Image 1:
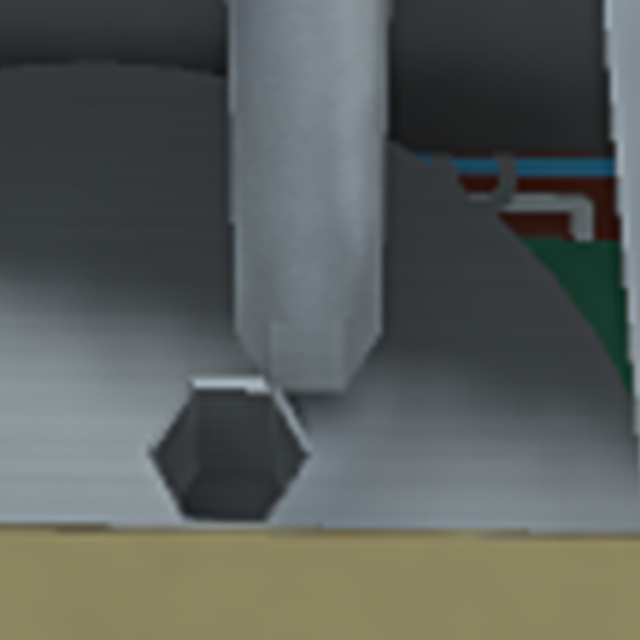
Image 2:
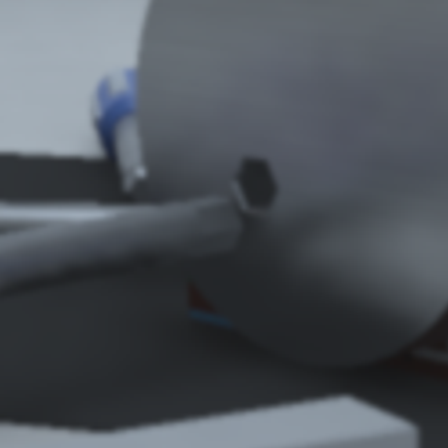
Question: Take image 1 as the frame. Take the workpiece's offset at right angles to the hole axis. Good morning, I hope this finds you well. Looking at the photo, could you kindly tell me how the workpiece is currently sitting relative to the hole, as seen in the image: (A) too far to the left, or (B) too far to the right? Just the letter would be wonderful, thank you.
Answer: B

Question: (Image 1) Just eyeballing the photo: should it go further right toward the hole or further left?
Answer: It should go further left.

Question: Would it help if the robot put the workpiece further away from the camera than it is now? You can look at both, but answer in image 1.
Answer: No
